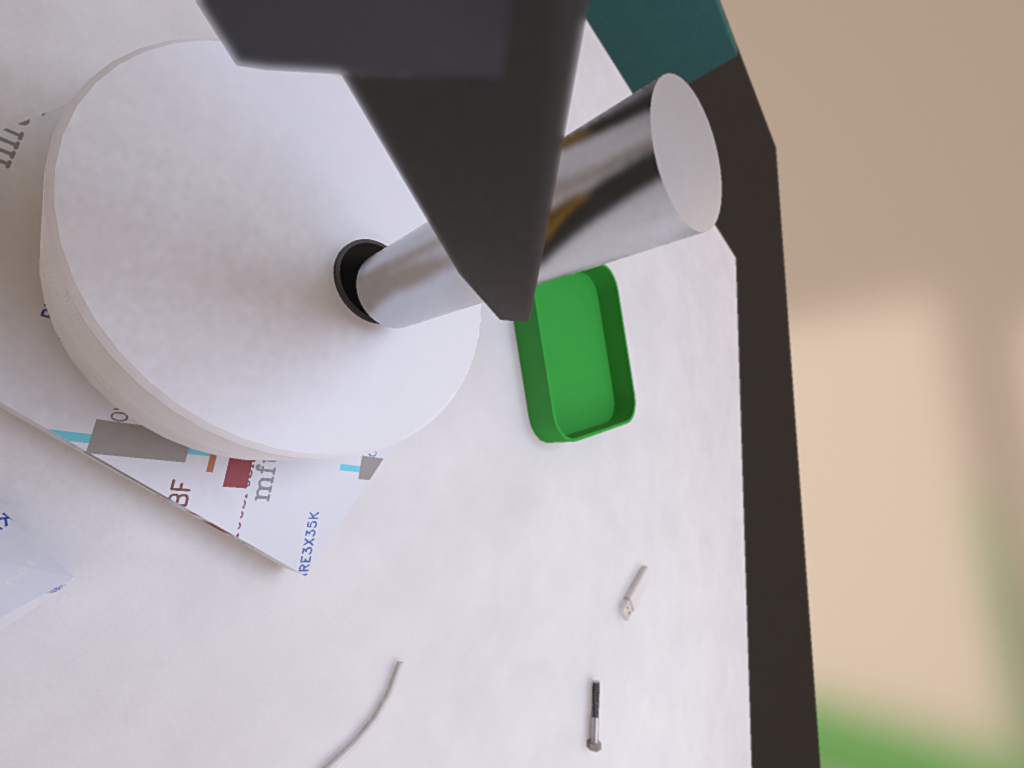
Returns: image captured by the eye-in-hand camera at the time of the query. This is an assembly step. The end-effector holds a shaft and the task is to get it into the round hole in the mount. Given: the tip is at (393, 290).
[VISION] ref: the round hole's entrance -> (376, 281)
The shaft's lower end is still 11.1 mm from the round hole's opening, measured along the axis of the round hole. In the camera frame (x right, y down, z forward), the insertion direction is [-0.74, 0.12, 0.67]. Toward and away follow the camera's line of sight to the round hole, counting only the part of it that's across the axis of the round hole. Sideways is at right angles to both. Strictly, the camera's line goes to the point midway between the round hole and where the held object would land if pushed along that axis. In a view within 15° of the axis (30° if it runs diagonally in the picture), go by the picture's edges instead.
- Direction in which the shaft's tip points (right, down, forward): [-0.68, 0.06, 0.73]
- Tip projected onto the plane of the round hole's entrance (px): (375, 299)

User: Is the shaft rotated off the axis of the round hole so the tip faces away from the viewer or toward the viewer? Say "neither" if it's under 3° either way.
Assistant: Away

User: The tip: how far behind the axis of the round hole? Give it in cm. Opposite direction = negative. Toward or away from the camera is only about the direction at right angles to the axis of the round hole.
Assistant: -0.45

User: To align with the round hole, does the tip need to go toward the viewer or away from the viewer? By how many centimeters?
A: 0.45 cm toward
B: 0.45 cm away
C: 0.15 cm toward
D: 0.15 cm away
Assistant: B
